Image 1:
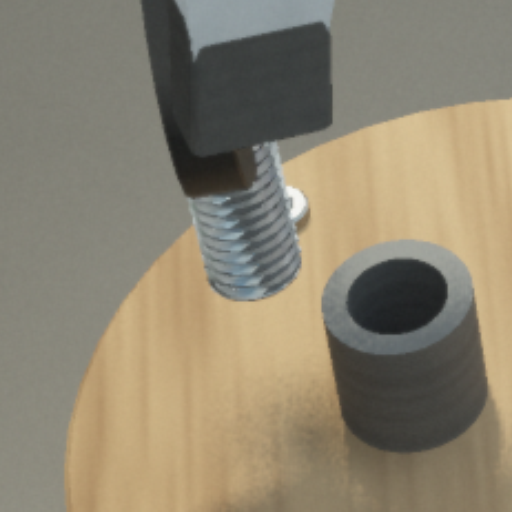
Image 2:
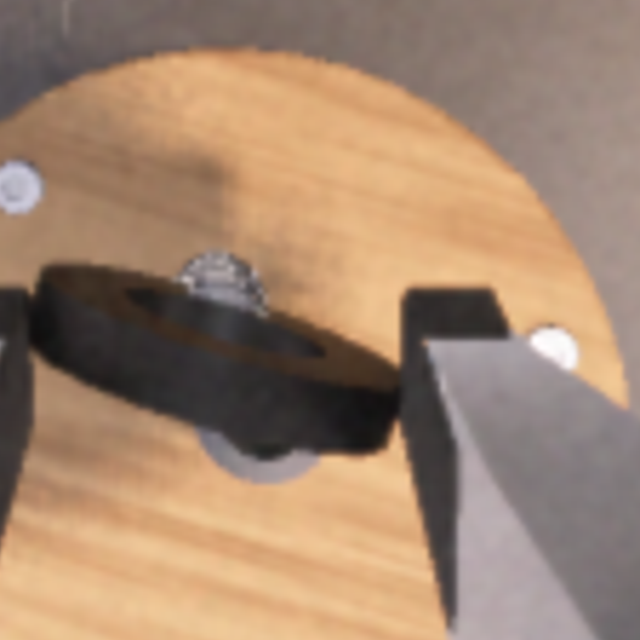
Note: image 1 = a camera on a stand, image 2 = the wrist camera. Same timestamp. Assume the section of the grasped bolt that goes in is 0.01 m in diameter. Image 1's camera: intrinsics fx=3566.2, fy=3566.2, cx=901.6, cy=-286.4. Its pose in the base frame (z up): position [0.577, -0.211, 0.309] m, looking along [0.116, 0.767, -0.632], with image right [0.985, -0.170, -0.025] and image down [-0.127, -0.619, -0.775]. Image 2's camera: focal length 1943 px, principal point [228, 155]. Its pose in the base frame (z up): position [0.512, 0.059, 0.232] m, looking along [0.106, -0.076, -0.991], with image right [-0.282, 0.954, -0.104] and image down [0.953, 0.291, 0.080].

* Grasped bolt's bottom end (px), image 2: [217, 298]
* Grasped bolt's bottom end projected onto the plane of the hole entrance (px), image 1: [275, 368]
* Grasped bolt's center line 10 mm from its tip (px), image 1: [238, 198]
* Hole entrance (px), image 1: [397, 296]
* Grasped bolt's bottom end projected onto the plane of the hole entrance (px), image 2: [232, 277]
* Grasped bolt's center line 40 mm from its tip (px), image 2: [215, 371]
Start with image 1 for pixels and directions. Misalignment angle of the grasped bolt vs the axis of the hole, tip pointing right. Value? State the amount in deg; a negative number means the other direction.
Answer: +1
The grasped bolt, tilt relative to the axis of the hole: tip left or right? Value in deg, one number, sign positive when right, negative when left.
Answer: +1
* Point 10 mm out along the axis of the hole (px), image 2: [257, 431]
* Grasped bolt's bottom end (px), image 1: [255, 271]
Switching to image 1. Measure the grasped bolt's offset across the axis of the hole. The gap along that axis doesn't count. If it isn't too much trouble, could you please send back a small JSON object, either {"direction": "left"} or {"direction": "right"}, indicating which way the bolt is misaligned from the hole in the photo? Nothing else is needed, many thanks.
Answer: {"direction": "left"}
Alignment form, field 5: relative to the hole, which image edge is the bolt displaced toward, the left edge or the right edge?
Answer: Left edge
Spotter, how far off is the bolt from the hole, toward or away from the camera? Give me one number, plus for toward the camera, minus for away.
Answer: +6.5 mm
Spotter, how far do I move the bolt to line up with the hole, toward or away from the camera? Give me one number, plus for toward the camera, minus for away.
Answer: -6.5 mm
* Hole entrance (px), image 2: [265, 411]
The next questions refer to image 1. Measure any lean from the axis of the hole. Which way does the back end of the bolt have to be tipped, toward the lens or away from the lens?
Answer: Toward the lens
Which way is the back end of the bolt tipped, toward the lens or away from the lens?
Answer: Away from the lens
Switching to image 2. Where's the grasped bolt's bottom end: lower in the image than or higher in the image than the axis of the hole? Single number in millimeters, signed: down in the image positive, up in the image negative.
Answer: -14.9
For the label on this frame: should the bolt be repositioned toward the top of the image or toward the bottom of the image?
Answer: Bottom
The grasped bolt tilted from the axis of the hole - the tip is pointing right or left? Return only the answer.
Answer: Left
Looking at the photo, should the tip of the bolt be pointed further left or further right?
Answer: It should be pointed further right.
